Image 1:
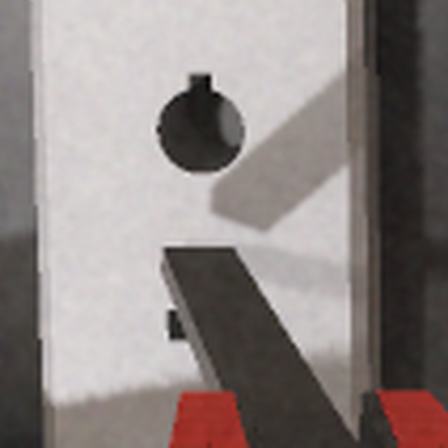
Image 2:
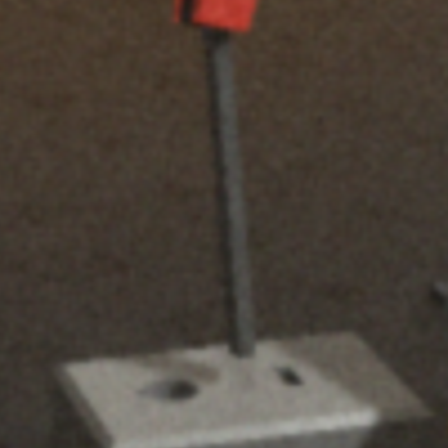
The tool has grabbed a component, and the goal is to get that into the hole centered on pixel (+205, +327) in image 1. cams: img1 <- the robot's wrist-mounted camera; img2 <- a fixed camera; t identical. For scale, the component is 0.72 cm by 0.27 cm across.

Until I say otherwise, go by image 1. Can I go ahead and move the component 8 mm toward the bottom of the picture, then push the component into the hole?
Not yet. Swing the component's tail end 16° to the left, pivoting on its tip. Then make that move, and guide it straight in.
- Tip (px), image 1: [197, 261]
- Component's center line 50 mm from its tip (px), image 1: [284, 431]
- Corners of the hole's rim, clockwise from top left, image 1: [167, 310], [242, 313], [243, 344], [168, 340]
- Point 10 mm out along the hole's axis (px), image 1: [188, 355]
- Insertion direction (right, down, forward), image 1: [0.28, -0.09, 0.96]
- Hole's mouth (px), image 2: [288, 376]
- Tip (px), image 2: [242, 354]
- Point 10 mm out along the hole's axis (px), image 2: [289, 321]
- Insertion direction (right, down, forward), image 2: [0.01, 0.96, 0.28]
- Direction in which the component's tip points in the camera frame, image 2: [0.08, 1.00, 0.01]
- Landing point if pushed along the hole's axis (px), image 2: [242, 380]
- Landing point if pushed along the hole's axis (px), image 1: [205, 250]
